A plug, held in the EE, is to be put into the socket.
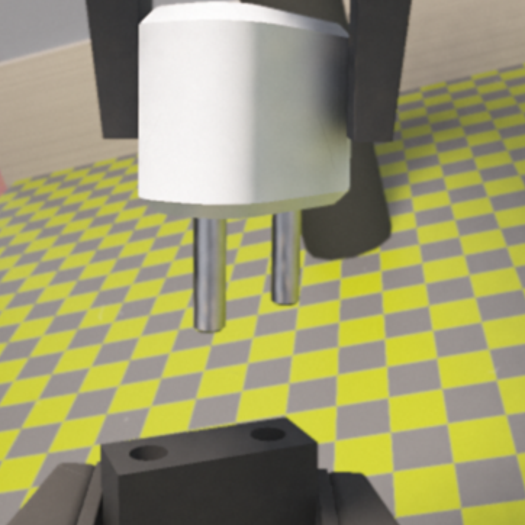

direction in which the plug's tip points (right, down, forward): [-0.01, 0.99, 0.11]
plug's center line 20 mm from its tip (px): [251, 173]
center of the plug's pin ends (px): [249, 315]
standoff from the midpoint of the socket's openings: 21.2 mm
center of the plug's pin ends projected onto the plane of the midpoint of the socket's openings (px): [248, 460]
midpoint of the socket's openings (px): [210, 443]

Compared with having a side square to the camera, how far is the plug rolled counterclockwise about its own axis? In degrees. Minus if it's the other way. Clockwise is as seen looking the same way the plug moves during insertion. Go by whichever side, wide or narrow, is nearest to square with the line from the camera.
-33.5

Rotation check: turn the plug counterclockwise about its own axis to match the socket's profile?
no

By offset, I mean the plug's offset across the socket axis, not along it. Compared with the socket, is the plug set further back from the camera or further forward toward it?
Further forward

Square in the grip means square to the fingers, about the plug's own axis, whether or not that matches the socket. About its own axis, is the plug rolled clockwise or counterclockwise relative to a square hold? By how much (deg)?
clockwise, 31.7°
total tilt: 0.3°
